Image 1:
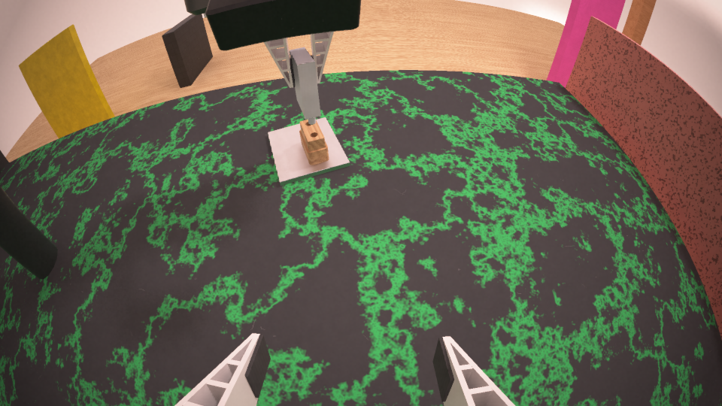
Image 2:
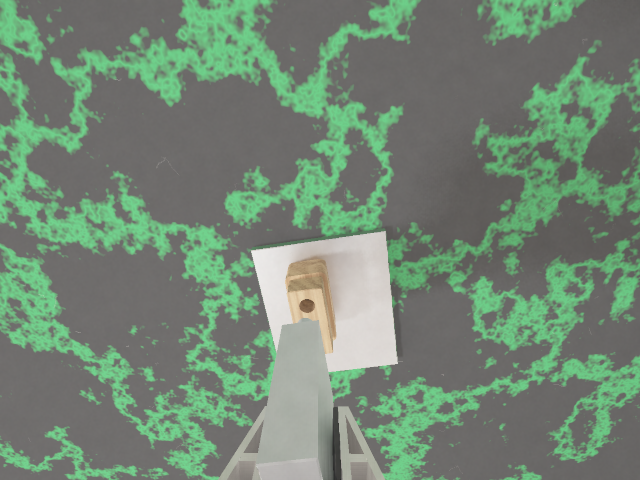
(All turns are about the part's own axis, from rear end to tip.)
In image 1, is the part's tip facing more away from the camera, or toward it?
away
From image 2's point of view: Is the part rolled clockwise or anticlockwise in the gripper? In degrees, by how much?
8.9° anticlockwise
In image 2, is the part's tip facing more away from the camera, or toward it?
away
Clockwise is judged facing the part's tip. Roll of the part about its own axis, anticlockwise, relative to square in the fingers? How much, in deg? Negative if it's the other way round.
-8.9
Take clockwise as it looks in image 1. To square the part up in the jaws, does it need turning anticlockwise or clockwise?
clockwise
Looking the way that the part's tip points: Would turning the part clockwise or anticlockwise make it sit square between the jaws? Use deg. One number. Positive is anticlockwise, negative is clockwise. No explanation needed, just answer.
-8.9
